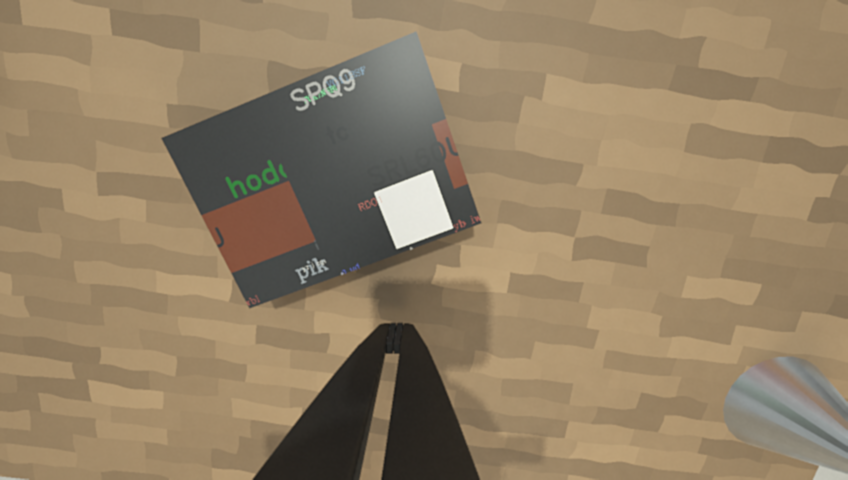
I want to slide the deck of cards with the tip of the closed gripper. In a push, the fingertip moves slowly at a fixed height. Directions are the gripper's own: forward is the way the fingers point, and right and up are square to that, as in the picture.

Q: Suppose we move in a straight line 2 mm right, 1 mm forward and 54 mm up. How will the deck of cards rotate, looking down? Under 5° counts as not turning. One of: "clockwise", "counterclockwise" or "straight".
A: counterclockwise
